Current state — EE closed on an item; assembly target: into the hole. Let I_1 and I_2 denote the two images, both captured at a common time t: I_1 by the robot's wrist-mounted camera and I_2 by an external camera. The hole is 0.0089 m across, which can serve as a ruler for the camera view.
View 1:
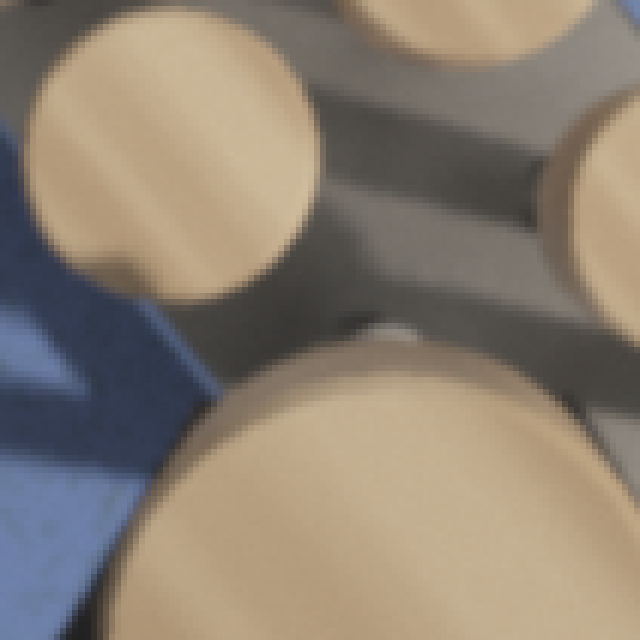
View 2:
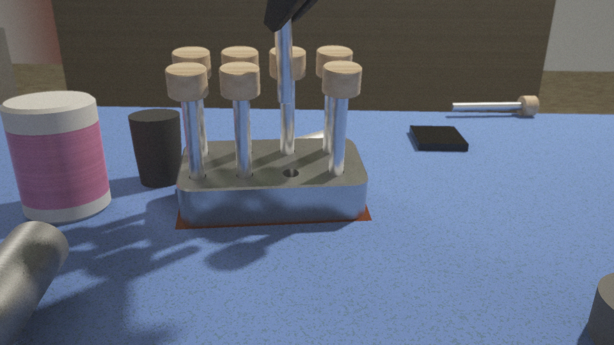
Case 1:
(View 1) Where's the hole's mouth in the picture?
(361, 359)

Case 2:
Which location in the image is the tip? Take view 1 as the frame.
(384, 378)

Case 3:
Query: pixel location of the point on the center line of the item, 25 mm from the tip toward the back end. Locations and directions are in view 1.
(385, 426)

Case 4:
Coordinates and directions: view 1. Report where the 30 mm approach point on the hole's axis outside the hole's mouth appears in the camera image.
(381, 398)

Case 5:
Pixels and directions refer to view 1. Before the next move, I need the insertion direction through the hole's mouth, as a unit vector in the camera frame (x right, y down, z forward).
[0.00, -0.09, 1.00]

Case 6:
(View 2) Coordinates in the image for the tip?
(285, 101)

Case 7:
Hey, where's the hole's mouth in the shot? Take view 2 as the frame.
(290, 173)

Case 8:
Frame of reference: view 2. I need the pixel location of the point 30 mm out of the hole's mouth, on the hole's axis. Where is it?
(291, 122)

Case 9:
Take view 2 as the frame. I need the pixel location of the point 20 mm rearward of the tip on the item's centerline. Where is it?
(284, 62)

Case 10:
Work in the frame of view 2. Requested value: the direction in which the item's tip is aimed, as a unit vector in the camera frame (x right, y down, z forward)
[0.01, 0.82, 0.57]

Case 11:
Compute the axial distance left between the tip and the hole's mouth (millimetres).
40.9

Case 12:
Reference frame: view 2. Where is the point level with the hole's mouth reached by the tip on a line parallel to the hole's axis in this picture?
(285, 171)

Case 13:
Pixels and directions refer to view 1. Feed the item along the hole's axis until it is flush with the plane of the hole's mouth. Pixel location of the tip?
(356, 329)

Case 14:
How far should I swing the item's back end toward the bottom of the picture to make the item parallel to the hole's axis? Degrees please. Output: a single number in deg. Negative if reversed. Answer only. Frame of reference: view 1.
0

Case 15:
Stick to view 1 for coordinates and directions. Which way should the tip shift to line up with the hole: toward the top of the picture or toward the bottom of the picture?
down

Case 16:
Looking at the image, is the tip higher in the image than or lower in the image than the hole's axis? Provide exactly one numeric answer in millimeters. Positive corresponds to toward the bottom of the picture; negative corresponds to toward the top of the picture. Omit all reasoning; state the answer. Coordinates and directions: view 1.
-2.9

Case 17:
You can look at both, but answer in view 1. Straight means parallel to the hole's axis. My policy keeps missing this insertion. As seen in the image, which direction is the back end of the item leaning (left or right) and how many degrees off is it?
Left, 4 degrees

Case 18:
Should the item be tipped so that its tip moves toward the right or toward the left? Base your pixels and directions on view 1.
Its tip should move toward the left.

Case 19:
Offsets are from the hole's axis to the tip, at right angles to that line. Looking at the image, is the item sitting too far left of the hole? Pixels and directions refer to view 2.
Yes

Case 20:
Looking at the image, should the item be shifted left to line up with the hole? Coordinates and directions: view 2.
No
